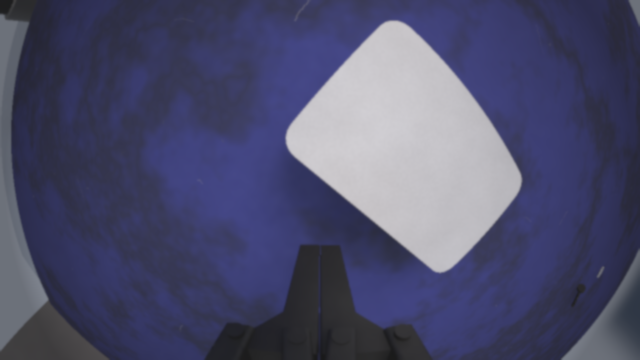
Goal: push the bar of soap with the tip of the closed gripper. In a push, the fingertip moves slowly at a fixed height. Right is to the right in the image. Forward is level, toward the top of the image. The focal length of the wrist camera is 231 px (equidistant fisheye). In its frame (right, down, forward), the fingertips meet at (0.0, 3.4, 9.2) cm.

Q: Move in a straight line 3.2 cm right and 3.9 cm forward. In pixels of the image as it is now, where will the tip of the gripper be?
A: (408, 169)

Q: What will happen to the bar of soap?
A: It slides along with almost no turn.
